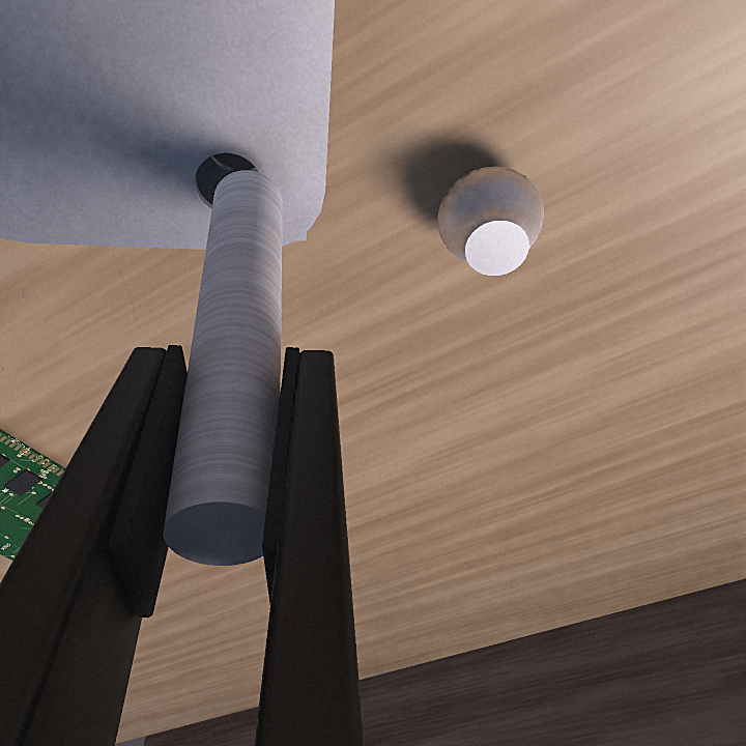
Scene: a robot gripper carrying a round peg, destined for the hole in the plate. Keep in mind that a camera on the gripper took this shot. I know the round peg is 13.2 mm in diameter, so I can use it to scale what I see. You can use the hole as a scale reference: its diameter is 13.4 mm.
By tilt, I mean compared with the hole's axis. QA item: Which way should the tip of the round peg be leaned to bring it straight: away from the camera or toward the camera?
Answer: The tip should be leaned 2° away from the camera.
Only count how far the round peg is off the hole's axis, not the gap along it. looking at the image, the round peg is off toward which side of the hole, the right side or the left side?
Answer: the right side
